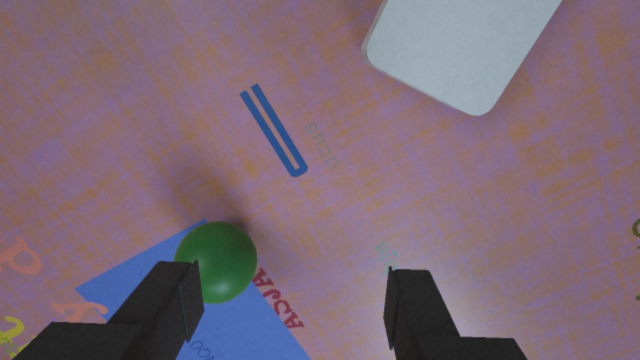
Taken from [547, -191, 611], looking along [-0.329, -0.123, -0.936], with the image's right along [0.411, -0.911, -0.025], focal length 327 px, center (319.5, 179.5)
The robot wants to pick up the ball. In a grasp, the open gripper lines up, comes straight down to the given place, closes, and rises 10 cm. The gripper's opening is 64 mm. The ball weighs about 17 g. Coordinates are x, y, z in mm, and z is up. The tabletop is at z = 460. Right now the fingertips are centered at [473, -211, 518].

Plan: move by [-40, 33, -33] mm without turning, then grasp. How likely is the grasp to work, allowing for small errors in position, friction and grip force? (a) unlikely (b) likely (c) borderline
c

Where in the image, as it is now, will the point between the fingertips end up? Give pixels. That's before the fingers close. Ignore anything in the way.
[202, 281]
